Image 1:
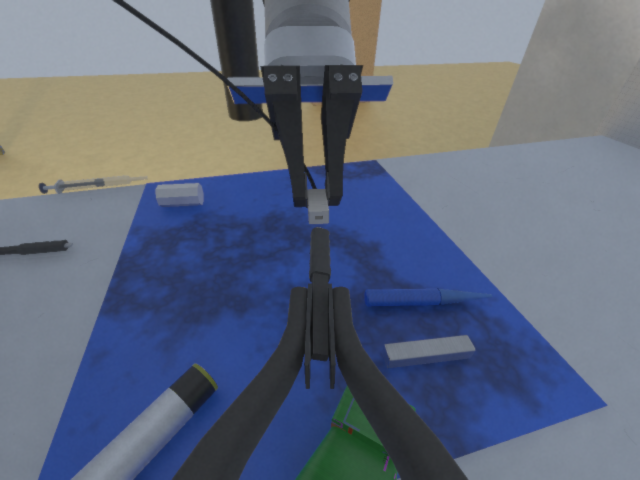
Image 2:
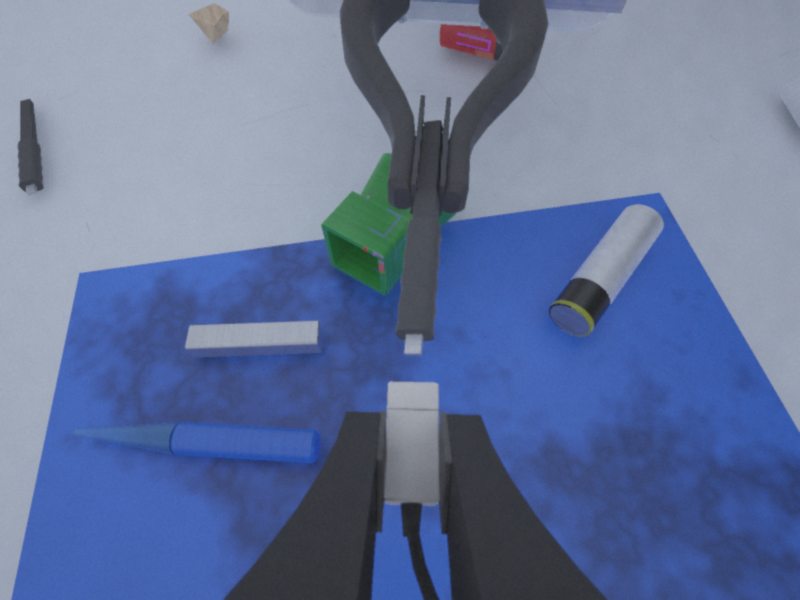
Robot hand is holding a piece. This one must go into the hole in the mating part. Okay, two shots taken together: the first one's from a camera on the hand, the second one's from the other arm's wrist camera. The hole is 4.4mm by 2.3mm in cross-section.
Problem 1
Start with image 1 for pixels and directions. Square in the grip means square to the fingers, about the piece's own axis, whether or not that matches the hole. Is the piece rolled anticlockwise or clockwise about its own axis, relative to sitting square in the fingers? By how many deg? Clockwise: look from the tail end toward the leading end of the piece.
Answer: Unclear from this view: somewhere between 37 degrees clockwise and 2 degrees anticlockwise. I'd look again from closer, or from another side.
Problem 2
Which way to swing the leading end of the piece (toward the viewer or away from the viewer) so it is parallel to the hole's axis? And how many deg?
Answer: toward, 3 degrees
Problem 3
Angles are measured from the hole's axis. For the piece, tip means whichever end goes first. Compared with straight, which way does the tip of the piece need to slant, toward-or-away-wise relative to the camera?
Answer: Toward the camera
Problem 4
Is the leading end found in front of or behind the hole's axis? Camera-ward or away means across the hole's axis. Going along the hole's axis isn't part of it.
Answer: behind
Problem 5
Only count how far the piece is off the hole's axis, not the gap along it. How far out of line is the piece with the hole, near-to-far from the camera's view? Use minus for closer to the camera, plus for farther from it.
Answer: +1.2 mm
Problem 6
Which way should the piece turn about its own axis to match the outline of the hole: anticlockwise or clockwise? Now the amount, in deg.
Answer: Unclear from this view: somewhere between 3 degrees clockwise and 36 degrees anticlockwise. A closer look or another angle would help.
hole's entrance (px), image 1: (318,217)
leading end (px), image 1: (319,228)
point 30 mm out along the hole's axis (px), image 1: (323,254)
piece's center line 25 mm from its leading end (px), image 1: (319,259)
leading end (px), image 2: (413,354)
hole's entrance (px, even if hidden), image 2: (412,387)
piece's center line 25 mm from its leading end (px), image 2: (421,263)
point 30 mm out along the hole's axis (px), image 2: (414,274)
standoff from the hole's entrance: 8.5 mm
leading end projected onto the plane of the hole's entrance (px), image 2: (412,389)
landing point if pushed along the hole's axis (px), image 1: (318,219)
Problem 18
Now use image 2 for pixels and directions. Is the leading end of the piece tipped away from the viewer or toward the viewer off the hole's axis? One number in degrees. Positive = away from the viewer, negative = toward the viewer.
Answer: 3
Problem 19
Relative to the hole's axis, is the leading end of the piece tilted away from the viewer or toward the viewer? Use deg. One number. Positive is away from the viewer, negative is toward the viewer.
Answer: 3
